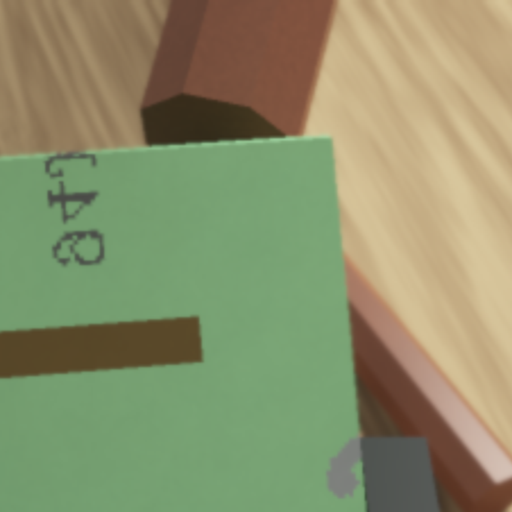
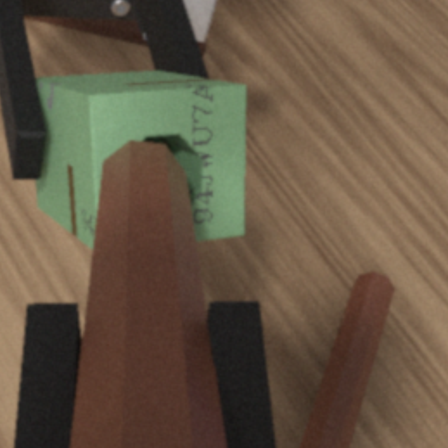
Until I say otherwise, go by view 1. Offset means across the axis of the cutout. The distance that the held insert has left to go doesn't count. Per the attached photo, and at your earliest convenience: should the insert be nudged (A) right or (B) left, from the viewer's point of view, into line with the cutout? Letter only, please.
B

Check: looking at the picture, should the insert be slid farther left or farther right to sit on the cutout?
Farther left

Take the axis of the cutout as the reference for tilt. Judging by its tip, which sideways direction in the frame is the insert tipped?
Left

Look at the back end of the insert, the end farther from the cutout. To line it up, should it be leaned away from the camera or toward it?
Toward it
